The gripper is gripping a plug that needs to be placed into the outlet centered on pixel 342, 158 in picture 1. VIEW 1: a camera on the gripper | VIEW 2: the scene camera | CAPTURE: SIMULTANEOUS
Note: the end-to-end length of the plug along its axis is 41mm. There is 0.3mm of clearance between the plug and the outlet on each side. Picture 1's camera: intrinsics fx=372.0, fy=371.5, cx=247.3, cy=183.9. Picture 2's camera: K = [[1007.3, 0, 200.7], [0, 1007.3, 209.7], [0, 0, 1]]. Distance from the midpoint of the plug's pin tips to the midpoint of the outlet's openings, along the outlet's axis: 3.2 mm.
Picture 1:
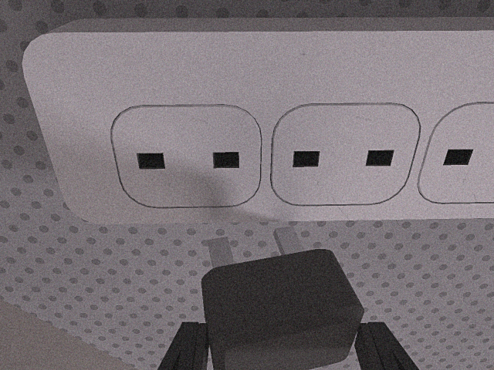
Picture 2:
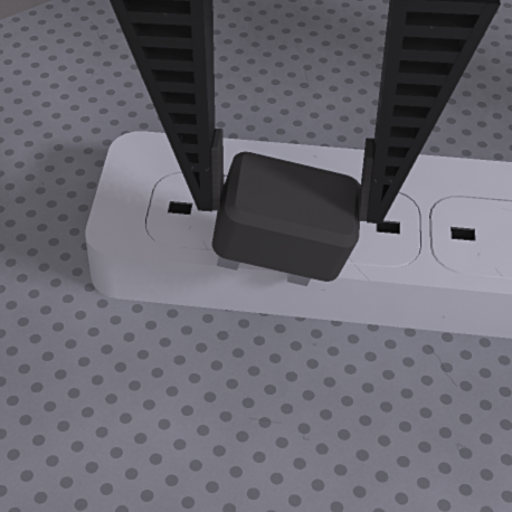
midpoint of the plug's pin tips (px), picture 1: [250, 235]
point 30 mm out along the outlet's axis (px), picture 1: [374, 221]
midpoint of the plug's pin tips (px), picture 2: [262, 271]
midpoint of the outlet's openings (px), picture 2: [353, 223]
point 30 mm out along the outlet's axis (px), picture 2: [363, 156]
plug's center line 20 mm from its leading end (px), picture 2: [278, 235]
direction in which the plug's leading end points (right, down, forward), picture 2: [-0.18, 0.57, 0.80]
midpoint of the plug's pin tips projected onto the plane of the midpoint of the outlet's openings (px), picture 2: [261, 278]
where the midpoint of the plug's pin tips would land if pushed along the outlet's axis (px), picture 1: [250, 229]
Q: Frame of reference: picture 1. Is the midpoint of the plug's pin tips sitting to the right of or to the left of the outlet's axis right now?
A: left
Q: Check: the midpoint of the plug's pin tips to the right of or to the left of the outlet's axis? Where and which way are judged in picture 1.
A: left
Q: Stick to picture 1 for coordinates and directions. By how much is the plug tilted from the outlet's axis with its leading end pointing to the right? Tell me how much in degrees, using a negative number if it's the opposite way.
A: -10
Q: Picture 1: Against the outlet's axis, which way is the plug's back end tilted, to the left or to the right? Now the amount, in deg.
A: 10° right
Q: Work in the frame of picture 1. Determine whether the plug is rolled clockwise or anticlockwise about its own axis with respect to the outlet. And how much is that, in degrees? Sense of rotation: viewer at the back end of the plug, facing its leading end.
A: 0°
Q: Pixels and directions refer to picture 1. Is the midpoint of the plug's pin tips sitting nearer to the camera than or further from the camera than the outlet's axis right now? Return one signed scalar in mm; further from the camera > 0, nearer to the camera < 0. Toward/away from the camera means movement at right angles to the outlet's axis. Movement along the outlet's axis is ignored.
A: +19
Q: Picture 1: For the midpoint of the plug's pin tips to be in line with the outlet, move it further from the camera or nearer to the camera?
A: nearer
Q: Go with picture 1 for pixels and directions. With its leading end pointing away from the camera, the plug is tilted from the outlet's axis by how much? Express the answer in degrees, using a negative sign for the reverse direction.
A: -9
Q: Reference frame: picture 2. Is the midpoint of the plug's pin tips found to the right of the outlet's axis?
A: no
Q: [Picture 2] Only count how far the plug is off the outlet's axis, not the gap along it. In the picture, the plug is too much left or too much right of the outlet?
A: Too much left
